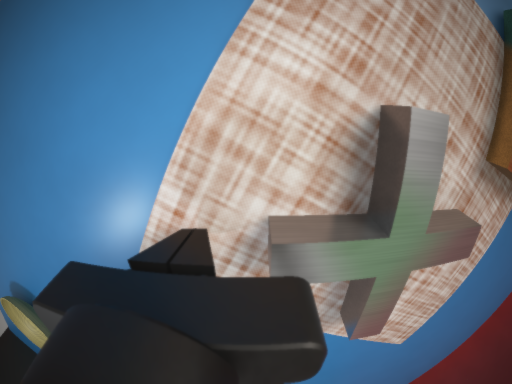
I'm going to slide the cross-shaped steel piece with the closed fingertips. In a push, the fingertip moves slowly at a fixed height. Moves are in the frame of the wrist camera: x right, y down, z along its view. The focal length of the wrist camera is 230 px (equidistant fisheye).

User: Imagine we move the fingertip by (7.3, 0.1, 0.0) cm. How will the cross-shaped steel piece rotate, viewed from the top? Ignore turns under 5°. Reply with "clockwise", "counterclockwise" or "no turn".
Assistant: no turn
